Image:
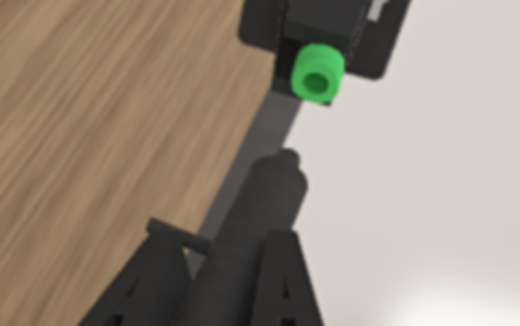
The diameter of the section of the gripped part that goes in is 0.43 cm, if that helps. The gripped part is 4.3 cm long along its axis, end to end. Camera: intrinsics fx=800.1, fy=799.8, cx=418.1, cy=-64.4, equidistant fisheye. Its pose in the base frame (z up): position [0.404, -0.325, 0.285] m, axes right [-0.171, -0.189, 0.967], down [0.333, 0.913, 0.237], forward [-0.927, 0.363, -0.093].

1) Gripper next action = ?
Tilt the gripped part's tail end 7 deg right and 3 deg to the near side, pivoting on its tip. Shift the gripped part 1 mm right. Then slide it straight in.
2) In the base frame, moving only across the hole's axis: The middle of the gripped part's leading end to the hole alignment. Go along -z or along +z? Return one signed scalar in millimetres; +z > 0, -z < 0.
1
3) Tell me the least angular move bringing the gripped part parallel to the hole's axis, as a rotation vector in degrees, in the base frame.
[0, -7, -3]
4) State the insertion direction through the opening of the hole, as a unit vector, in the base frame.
[-0.99, 0.00, -0.16]
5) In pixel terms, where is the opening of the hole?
(315, 83)
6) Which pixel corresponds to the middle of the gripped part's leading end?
(289, 156)
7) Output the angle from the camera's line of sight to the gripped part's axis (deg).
43
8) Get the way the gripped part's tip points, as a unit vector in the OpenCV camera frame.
[0.15, -0.39, 0.91]
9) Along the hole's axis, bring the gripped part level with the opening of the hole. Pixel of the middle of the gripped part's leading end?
(308, 81)
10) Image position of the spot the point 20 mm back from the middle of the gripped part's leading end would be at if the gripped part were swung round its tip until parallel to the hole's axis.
(267, 242)
